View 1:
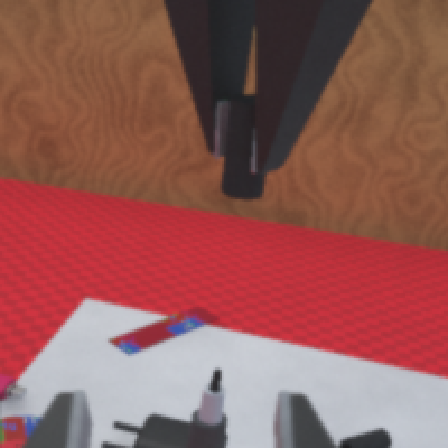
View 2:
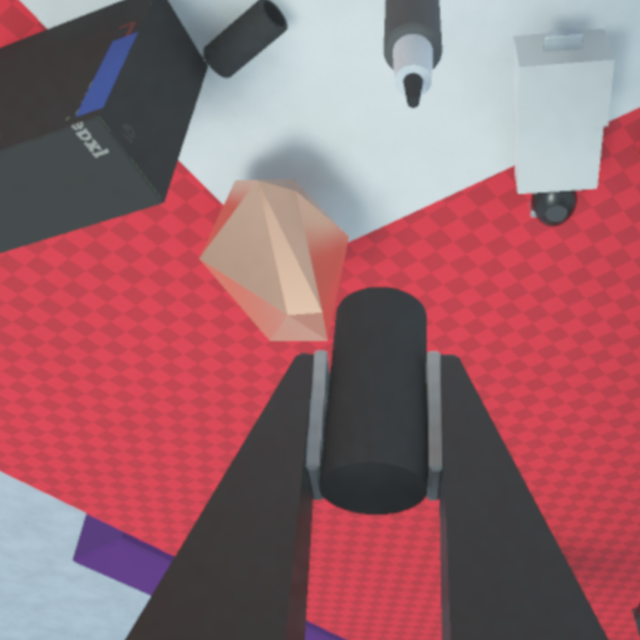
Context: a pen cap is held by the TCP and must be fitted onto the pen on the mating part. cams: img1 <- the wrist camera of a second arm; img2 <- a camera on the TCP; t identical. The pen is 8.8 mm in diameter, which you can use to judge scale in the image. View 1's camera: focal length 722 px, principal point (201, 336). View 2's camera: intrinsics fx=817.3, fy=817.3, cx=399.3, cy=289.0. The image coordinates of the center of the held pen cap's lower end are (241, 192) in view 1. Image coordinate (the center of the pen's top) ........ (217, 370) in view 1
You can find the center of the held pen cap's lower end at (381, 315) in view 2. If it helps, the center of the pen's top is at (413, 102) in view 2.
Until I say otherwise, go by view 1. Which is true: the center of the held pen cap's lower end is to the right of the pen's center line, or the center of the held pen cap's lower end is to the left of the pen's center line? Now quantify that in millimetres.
Left, 1.6 mm

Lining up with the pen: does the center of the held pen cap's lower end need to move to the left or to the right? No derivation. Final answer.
Right

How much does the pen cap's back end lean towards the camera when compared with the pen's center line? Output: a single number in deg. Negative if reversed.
1

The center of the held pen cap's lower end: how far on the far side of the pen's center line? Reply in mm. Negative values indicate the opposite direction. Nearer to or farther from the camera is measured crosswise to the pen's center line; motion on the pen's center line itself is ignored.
6.1

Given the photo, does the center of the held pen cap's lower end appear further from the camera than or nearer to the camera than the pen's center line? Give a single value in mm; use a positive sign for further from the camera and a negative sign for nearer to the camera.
6.1

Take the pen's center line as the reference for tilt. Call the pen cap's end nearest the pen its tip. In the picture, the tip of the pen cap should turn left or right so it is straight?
left

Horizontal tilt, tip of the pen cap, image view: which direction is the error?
Right
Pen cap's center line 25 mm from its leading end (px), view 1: (252, 111)
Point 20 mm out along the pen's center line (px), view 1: (226, 320)
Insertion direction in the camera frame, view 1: [-0.13, 0.86, 0.50]
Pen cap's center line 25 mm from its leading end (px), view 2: (374, 465)
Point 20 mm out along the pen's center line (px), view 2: (413, 162)
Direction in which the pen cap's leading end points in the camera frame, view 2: [0.02, -0.74, 0.67]
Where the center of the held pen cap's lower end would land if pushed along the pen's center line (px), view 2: (388, 86)
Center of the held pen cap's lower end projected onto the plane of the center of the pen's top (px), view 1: (214, 360)
